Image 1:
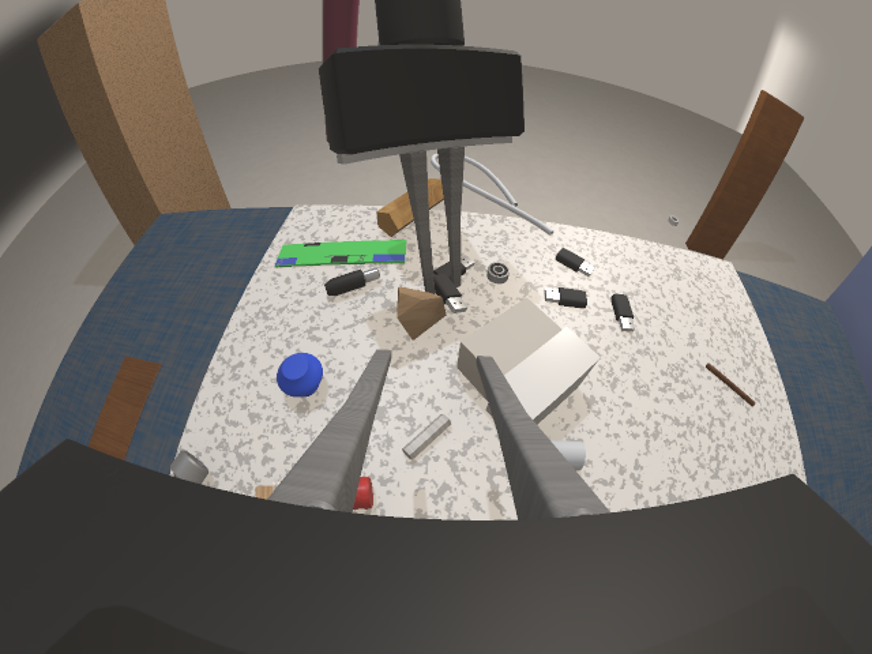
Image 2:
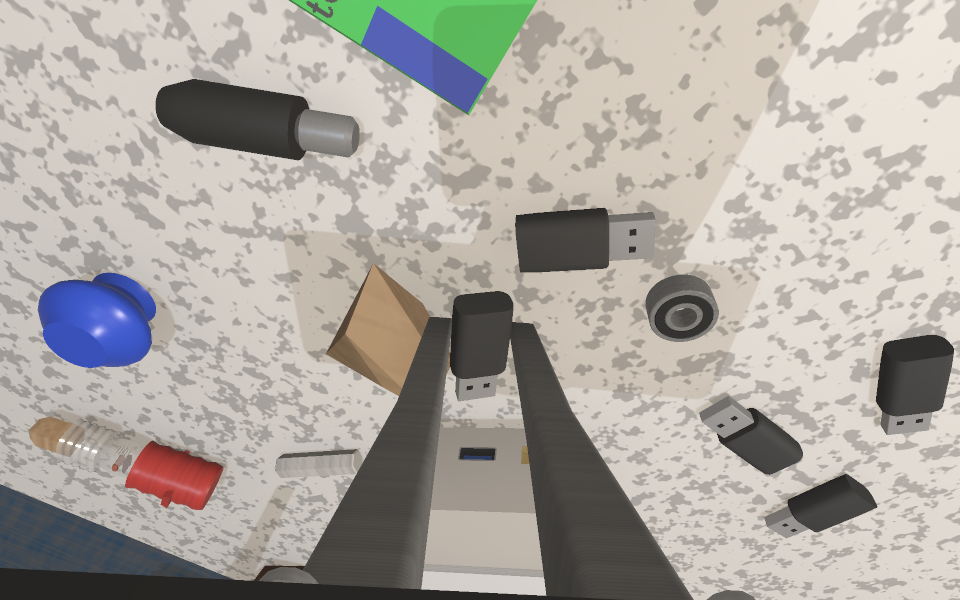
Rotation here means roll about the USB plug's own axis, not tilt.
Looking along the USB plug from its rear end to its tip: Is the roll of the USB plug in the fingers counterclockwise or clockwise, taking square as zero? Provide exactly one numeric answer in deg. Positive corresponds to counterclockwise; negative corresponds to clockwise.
15

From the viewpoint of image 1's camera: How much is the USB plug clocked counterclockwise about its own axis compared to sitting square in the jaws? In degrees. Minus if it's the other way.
-15

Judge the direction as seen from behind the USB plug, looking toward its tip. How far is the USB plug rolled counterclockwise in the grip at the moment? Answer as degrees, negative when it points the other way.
15

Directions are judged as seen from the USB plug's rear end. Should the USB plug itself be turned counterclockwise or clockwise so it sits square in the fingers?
clockwise
